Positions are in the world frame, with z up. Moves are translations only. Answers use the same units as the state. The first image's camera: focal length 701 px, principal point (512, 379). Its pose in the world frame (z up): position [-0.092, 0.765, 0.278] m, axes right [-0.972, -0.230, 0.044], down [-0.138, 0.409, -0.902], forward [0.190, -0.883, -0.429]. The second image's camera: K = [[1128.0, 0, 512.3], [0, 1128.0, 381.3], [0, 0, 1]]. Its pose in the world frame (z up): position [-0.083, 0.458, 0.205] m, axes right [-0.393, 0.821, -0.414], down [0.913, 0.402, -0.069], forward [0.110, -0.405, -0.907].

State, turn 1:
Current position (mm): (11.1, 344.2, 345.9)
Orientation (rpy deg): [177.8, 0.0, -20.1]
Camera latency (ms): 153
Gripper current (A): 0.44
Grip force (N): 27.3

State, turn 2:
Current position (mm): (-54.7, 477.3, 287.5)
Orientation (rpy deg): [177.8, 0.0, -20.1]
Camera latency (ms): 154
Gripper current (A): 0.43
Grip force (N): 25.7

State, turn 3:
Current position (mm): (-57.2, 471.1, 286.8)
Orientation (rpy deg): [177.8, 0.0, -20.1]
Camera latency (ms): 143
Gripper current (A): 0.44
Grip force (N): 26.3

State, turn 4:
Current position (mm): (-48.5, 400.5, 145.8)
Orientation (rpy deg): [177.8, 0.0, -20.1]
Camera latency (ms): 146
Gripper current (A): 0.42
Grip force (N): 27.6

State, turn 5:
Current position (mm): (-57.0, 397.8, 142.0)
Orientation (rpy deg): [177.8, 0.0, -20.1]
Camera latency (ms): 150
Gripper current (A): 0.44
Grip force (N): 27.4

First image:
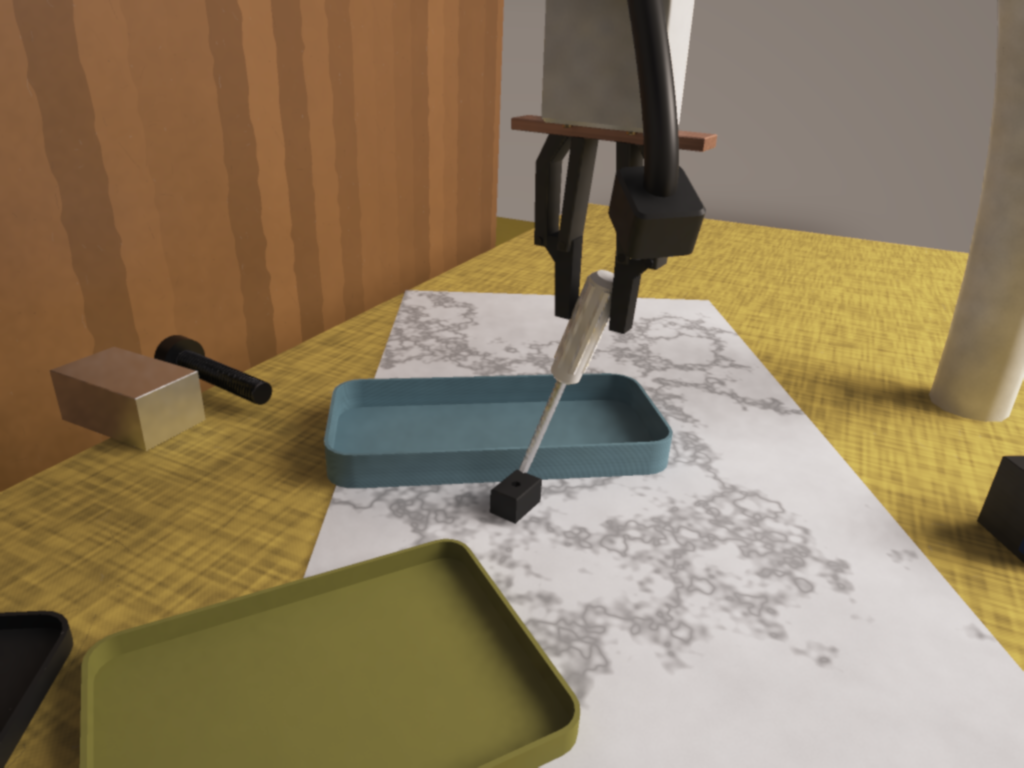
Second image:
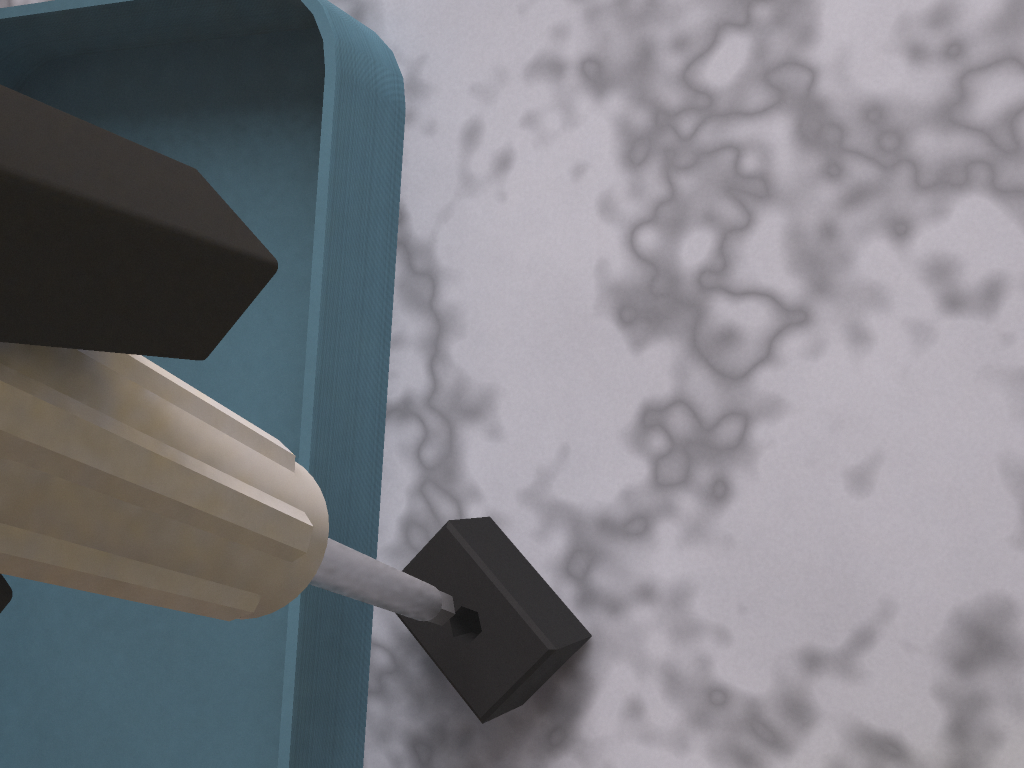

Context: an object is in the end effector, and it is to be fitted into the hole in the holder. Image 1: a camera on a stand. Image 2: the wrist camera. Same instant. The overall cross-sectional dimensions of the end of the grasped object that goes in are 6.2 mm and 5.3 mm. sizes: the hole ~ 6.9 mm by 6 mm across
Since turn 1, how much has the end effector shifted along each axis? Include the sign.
(-68.1, 53.6, -203.9)

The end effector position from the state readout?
(-57.0, 397.8, 142.0)

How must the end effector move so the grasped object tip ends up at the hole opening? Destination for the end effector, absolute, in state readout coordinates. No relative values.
(-53.1, 399.3, 131.3)
